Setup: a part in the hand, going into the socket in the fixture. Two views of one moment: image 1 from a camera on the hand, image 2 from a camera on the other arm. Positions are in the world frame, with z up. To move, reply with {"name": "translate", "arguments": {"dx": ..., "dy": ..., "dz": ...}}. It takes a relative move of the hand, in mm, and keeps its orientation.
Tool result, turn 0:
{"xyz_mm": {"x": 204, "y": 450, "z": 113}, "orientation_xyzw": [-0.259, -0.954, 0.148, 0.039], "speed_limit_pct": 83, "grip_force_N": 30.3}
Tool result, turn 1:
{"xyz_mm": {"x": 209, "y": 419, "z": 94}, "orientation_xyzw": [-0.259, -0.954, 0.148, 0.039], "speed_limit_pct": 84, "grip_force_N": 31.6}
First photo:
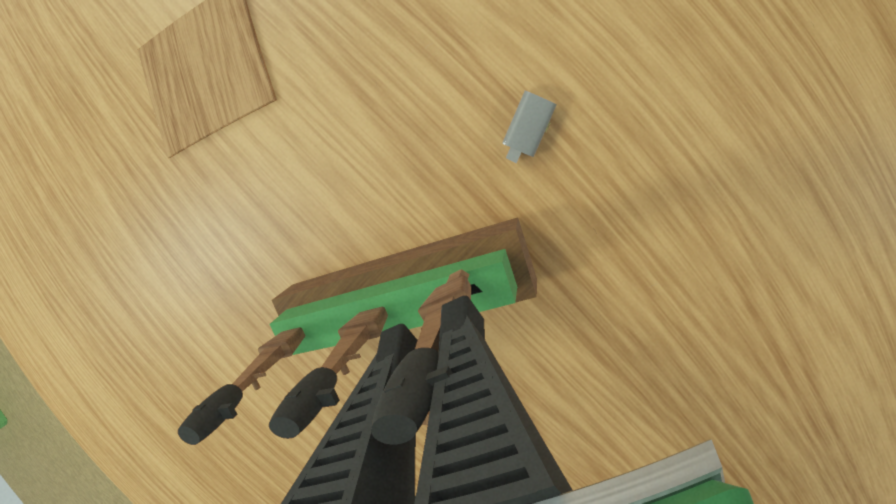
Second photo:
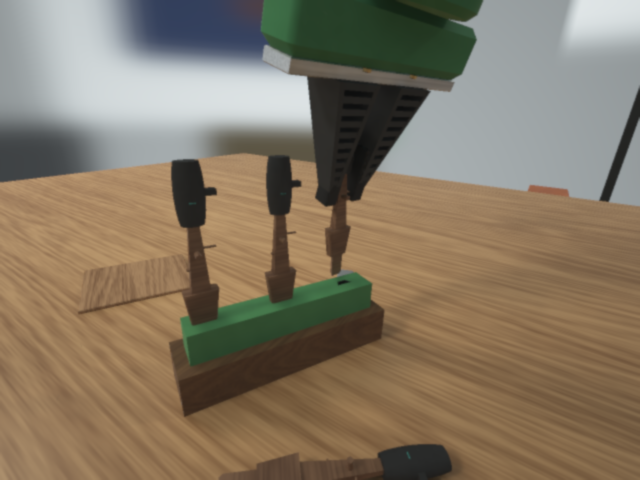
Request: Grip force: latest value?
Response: 31.6 N
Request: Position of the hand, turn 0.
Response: {"x": 204, "y": 450, "z": 113}
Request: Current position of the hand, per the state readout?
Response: {"x": 209, "y": 419, "z": 94}
